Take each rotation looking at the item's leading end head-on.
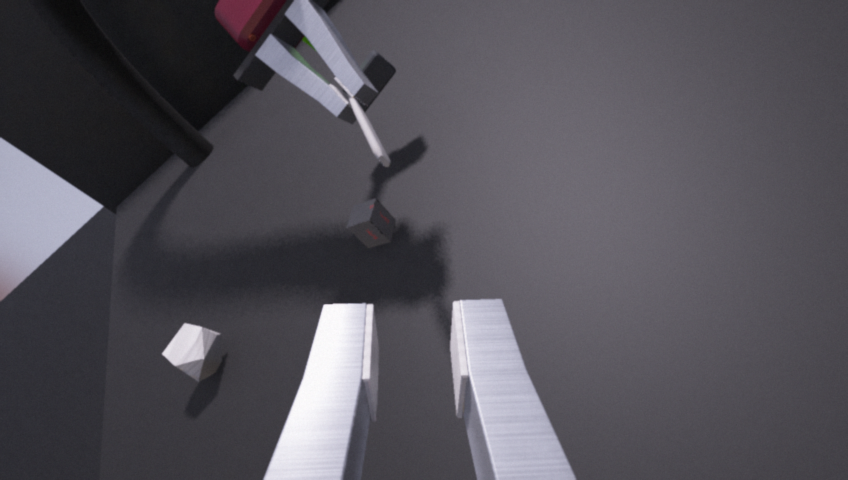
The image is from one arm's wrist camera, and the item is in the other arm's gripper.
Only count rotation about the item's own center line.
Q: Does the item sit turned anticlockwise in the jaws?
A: no
